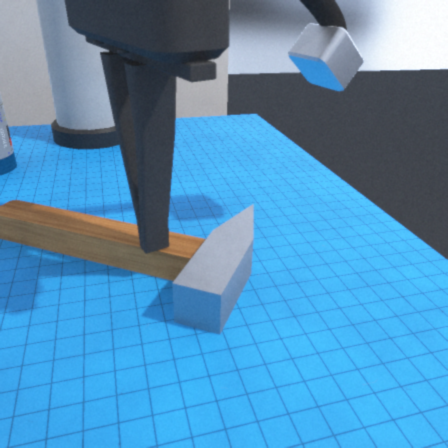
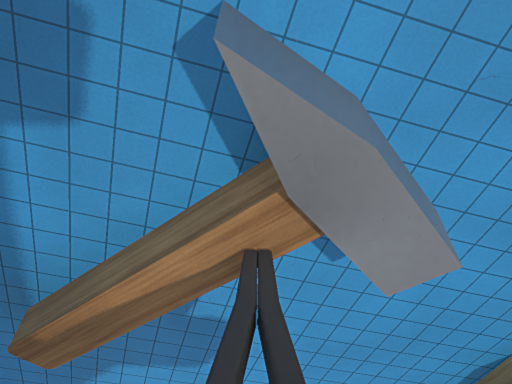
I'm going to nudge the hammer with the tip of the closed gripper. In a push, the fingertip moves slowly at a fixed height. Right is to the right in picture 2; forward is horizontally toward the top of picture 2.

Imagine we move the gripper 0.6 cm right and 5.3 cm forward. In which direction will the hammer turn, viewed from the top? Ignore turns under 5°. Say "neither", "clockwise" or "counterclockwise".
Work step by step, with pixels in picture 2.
The push goes from (257, 264) to (280, 129).
In picture 2, it goes mostly up.
The center of mass is at (329, 192). Projected to the push's height, it's at (332, 209).
The push's line passes left of the center of mass.
Pushing up, left of the center of mass, turns it clockwise.
Answer: clockwise
